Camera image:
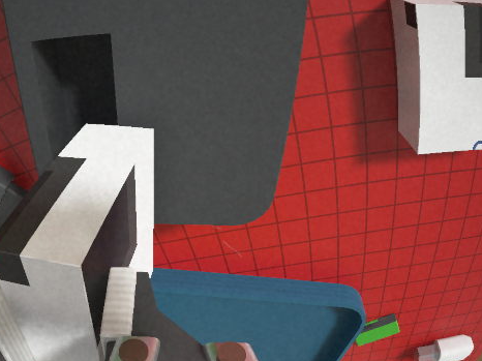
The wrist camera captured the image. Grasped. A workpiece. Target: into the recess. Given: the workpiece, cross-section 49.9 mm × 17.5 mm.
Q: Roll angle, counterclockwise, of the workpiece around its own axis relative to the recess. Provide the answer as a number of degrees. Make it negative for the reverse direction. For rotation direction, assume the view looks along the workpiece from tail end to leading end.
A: -1
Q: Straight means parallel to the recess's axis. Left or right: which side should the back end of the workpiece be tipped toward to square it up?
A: Right
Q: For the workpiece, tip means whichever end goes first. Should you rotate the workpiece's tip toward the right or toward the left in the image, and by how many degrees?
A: Toward the left, 11°
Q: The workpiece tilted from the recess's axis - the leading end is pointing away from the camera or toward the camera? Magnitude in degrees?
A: Toward, 3°
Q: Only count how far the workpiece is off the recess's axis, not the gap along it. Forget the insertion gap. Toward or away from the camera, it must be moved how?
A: Toward the camera
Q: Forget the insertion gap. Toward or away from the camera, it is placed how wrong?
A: Too far away from the camera
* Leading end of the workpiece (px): (123, 204)
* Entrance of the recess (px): (82, 130)
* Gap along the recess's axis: 3.8 mm
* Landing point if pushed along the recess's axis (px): (125, 196)
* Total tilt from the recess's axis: 11°
